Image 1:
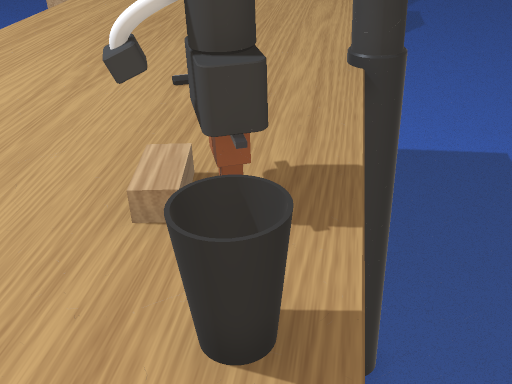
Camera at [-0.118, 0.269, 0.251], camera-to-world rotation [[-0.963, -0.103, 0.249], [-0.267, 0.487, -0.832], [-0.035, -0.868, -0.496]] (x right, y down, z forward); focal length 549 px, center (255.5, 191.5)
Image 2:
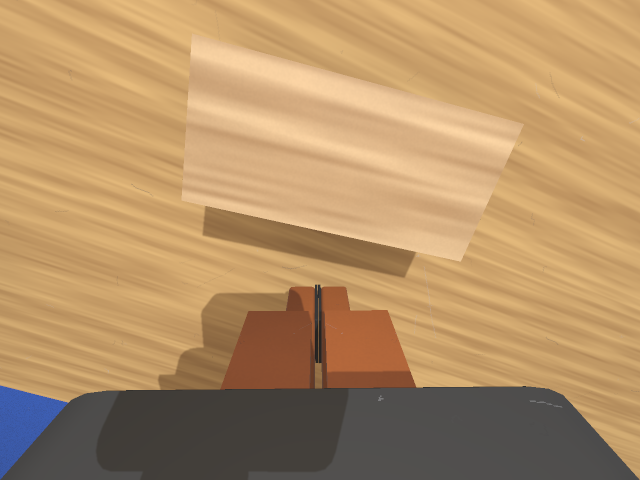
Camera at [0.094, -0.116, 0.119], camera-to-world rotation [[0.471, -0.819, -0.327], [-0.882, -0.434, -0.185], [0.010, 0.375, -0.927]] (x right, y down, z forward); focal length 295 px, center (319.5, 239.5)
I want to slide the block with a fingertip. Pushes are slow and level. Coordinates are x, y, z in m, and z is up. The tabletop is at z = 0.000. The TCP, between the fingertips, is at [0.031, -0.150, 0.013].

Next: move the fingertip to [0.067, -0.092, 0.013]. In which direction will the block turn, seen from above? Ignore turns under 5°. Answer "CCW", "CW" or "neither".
CW

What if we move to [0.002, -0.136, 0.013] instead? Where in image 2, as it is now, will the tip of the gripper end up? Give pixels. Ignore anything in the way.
[261, 340]

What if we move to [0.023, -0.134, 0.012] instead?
[277, 300]

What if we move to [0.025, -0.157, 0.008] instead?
[327, 313]
